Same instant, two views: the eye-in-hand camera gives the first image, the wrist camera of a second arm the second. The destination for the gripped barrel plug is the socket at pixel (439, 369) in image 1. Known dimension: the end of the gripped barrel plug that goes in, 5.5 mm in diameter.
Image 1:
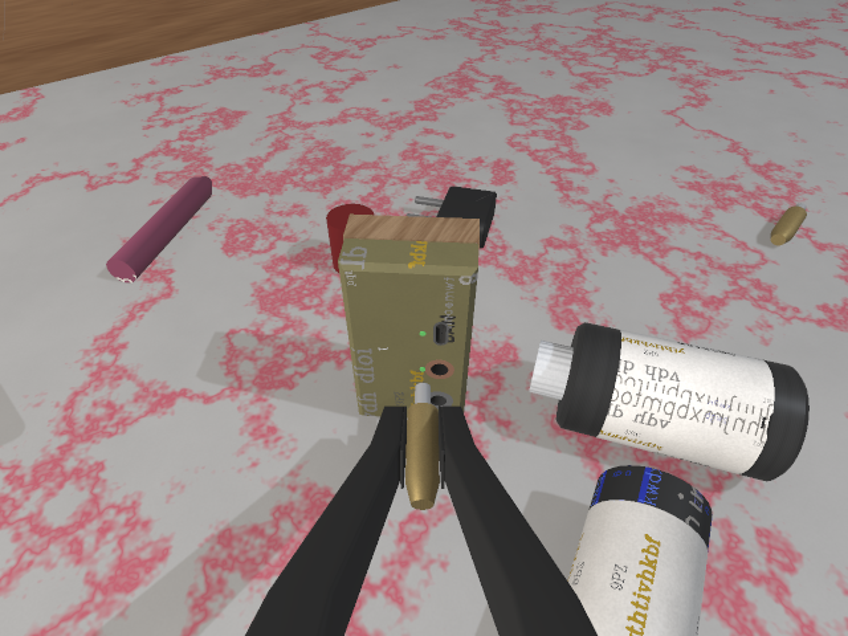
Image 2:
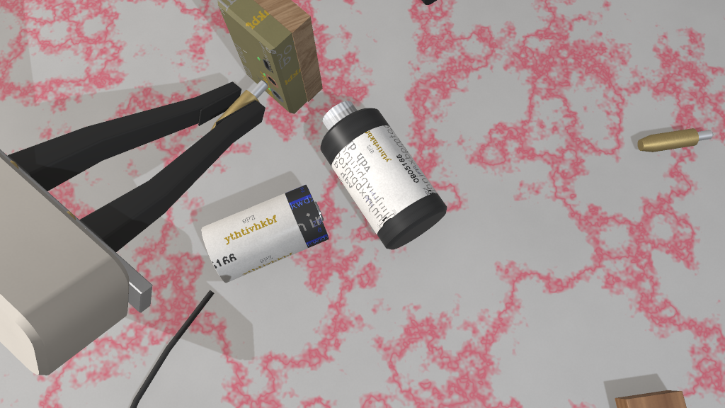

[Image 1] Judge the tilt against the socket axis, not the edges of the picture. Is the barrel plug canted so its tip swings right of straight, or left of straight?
Left
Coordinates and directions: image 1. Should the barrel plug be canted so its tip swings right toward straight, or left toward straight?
Right
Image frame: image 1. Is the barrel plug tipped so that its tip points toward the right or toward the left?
Its tip points toward the left.
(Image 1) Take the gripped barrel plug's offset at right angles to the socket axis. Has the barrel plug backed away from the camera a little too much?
Yes
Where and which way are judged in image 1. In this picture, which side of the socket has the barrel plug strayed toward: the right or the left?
It has strayed toward the left.
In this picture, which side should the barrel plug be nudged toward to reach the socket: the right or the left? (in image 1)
It should be nudged toward the right.
